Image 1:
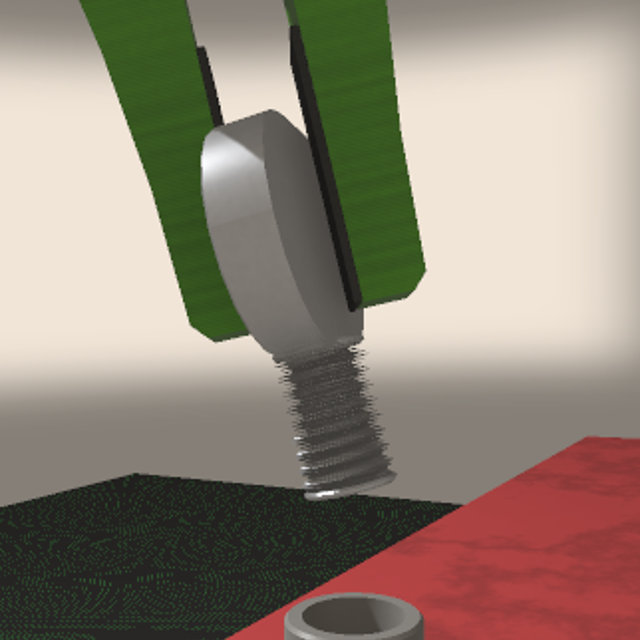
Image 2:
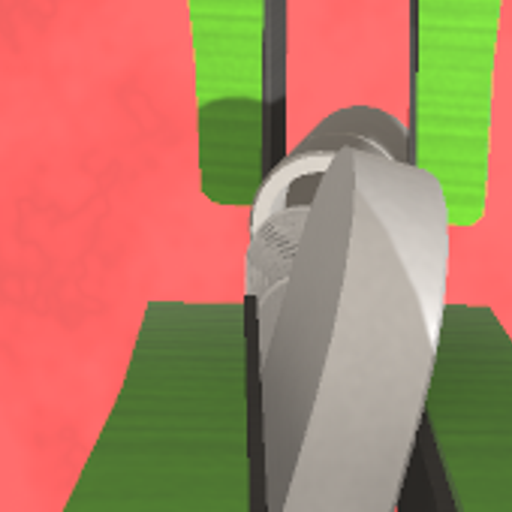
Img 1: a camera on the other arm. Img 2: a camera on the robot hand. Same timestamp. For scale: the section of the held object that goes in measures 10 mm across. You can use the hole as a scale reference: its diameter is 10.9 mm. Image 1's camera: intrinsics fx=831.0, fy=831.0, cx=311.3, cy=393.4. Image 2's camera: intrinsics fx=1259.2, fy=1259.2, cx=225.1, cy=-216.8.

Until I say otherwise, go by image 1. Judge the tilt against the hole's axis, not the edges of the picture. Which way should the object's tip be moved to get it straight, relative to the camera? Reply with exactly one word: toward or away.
away

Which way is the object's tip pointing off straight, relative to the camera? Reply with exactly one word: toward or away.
toward

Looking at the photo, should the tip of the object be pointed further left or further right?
It should be pointed further left.

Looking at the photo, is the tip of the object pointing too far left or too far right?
It's pointing too far right.
